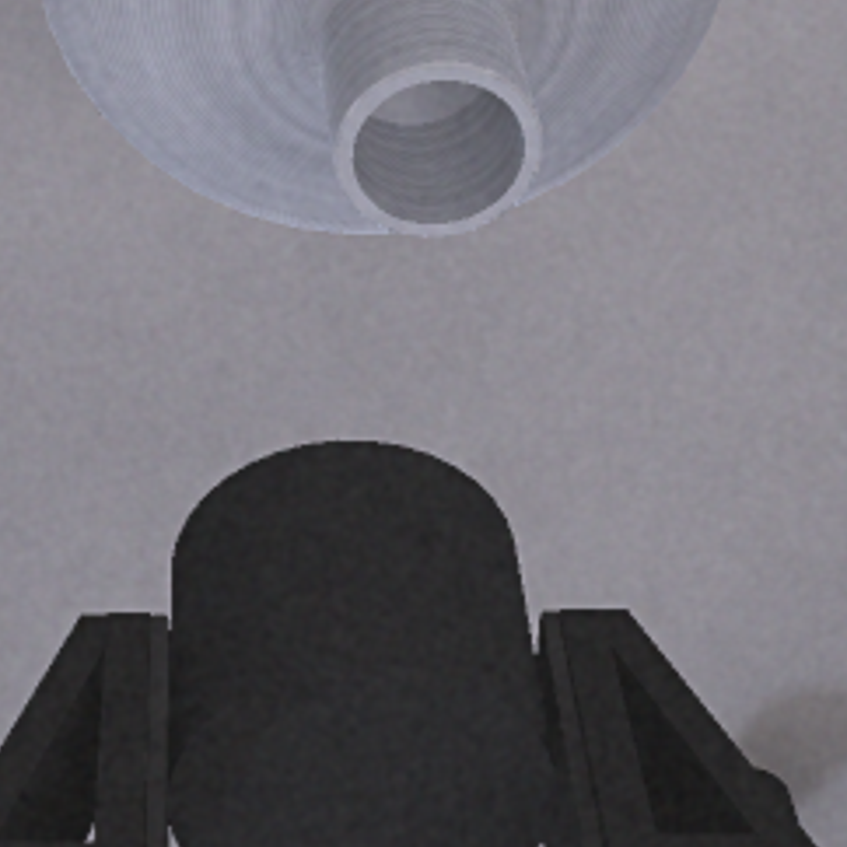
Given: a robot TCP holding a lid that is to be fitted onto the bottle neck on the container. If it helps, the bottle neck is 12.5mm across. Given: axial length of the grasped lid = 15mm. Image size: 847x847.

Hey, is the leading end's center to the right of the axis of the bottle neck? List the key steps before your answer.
Leading end at [343, 568], bottle neck at [438, 153]
Gap along the axis ≈ 21.9 mm
Pushed straight on, it lands at [310, 310]
Its miss has a component of 153.6 px to the left
Scale that way ≈ 16.62 px/mm
Offset = 153.6 / 16.62 = 9.2 mm
Final answer: no
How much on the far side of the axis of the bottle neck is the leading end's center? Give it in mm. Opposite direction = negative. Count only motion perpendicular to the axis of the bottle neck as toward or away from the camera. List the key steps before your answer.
Leading end at [343, 568], bottle neck at [438, 153]
Gap along the axis ≈ 21.9 mm
Pushed straight on, it lands at [310, 310]
Its miss has a component of 133.0 px further from the camera
Scale that way ≈ 13.41 px/mm
Offset = 133.0 / 13.41 = 9.9 mm
Final answer: 9.9
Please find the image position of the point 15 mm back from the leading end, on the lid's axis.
[361, 799]
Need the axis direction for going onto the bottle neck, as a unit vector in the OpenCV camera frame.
[-0.05, -0.51, 0.86]
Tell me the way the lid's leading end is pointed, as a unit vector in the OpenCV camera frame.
[-0.01, -0.51, 0.86]
